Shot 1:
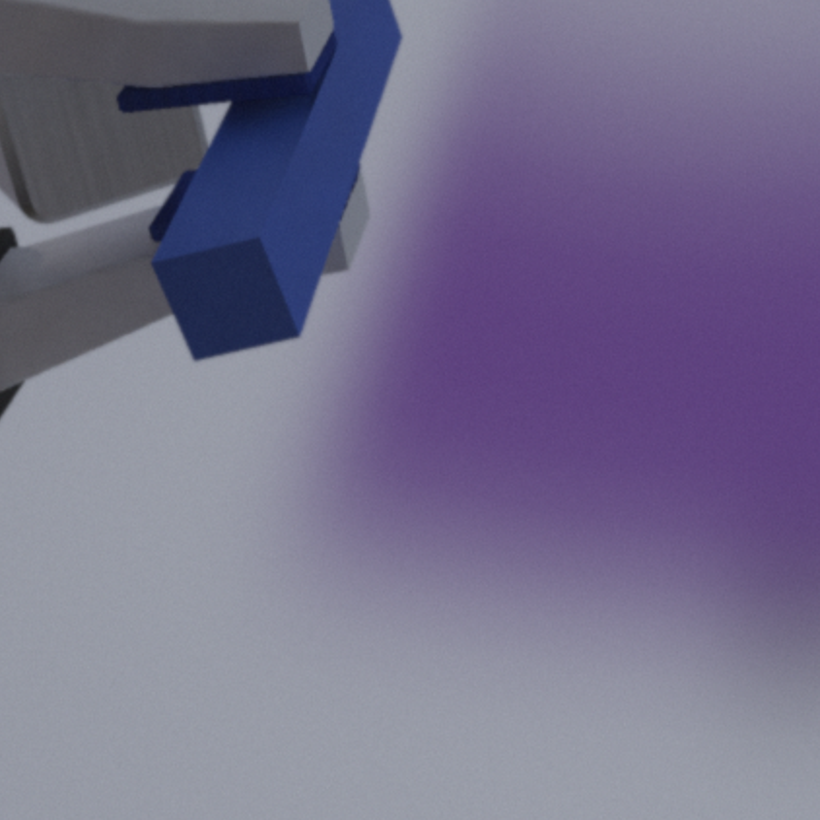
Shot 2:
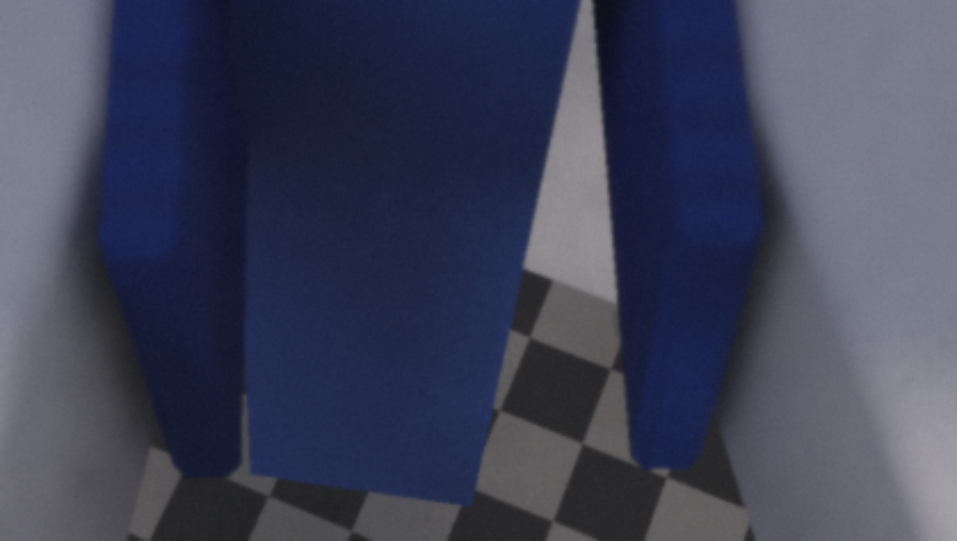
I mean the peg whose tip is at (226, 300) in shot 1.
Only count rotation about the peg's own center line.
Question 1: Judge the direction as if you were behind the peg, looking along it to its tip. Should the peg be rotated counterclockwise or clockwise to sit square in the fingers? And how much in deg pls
counterclockwise, 8°
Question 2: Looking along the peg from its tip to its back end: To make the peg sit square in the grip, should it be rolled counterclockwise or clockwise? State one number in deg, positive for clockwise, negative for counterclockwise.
8
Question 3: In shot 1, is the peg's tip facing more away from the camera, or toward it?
toward
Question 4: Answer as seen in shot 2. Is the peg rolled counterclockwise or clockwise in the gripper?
clockwise
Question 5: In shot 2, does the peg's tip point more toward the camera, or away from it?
away
